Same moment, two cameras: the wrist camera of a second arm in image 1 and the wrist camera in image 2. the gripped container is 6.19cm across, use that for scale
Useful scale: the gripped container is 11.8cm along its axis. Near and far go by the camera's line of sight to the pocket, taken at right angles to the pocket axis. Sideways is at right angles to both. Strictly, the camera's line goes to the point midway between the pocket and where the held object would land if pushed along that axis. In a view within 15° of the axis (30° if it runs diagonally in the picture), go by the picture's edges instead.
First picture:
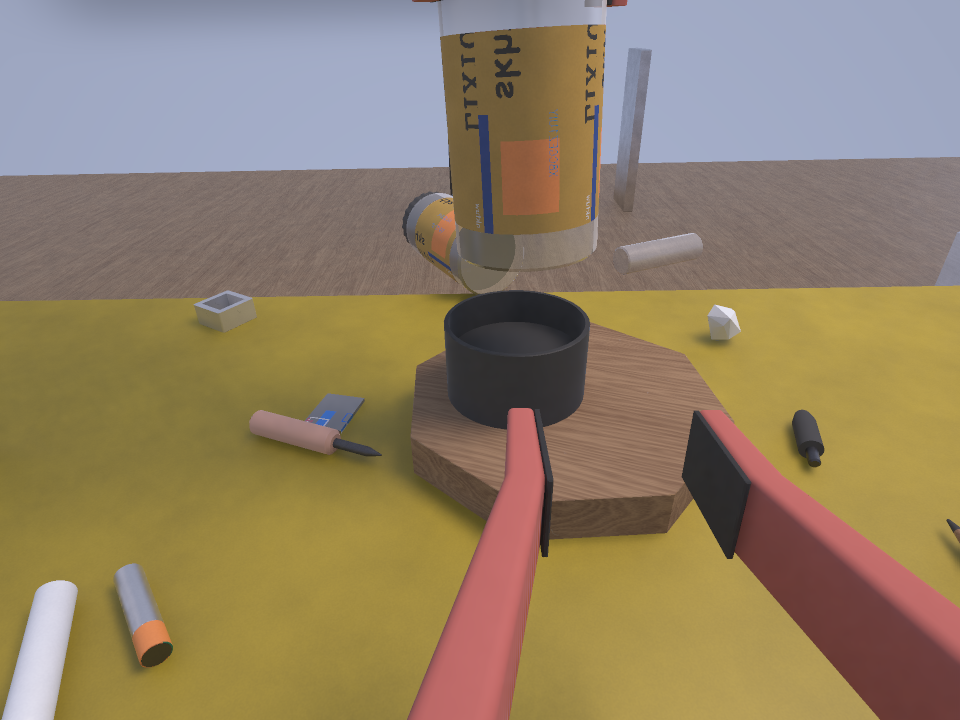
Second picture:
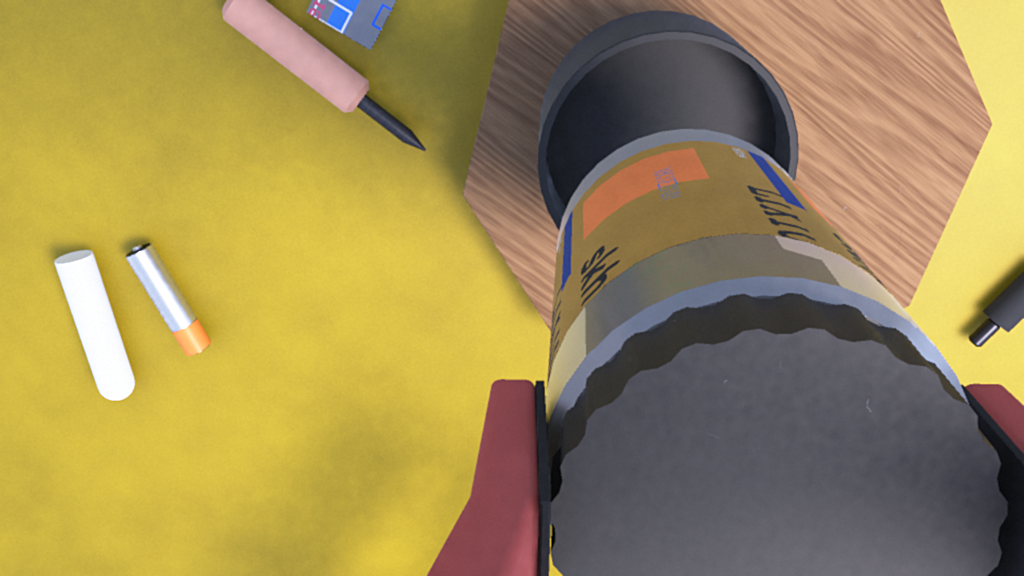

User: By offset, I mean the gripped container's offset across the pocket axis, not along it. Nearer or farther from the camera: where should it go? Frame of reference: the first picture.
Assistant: farther
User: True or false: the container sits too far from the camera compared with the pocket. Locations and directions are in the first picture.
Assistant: False
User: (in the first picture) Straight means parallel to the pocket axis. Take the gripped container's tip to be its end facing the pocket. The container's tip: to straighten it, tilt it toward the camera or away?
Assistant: Away, by 2°.
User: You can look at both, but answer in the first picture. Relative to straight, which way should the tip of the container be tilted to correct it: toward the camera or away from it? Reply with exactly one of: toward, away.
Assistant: away
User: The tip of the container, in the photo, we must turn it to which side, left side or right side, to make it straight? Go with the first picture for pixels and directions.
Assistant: left
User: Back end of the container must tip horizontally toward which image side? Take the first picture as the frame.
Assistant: Right
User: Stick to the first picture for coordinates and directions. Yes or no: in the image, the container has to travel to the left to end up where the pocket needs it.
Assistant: Yes
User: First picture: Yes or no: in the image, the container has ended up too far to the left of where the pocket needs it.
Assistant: No
